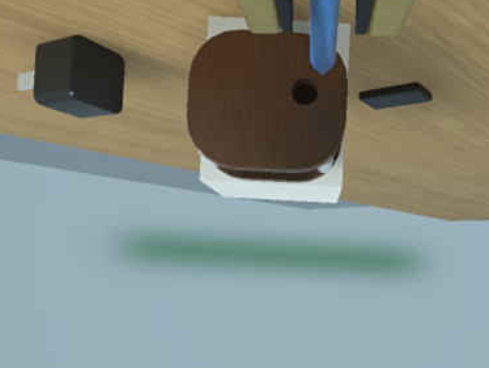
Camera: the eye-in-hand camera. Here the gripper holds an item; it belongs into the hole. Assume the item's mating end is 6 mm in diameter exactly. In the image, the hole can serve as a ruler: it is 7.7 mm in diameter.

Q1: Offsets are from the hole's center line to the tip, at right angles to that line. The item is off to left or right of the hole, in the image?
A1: Right

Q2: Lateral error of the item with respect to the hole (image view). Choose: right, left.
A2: Right

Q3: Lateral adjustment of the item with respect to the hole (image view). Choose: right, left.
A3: Left

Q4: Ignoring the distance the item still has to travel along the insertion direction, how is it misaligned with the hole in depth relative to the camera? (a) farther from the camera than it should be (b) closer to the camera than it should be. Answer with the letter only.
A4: a

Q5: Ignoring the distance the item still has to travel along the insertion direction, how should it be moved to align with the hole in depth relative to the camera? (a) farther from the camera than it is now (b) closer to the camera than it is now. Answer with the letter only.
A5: b
